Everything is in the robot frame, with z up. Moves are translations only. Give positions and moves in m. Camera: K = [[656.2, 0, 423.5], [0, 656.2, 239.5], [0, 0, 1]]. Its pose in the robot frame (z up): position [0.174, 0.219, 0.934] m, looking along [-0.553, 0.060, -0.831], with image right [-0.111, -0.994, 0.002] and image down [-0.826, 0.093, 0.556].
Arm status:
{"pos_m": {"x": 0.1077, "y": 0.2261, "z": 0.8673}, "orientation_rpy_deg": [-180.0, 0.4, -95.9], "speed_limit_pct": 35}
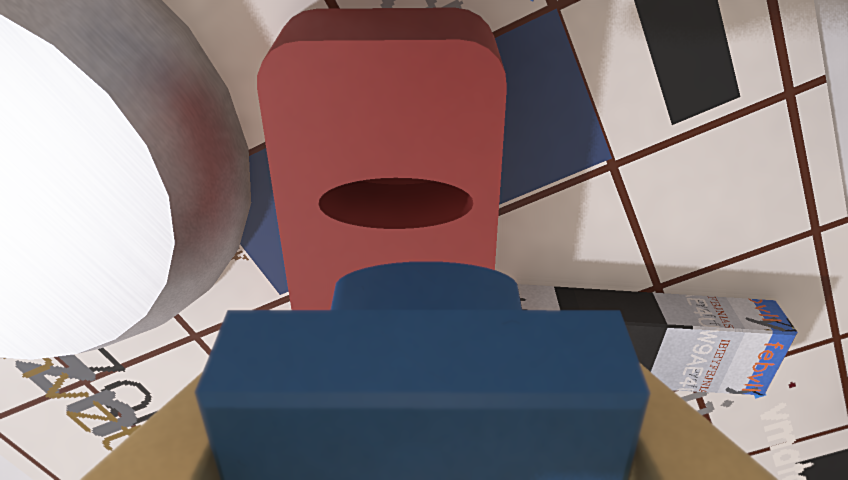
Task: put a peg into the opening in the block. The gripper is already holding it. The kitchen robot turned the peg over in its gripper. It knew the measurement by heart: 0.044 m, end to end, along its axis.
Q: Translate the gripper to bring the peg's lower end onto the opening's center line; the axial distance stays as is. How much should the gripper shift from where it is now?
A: {"x": -0.0009, "y": 0.0062, "z": 0.0000}
